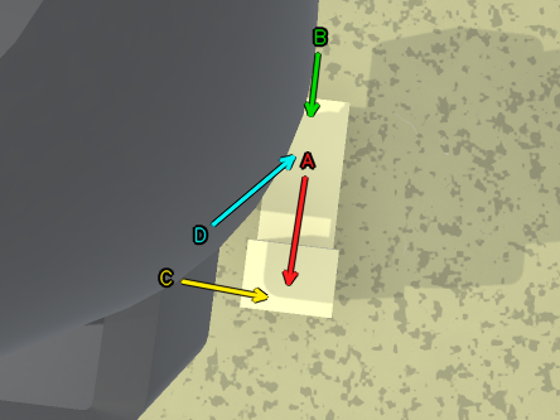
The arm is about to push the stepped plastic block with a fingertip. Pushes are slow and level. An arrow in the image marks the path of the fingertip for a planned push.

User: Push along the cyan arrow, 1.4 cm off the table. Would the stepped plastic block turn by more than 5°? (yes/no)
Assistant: yes
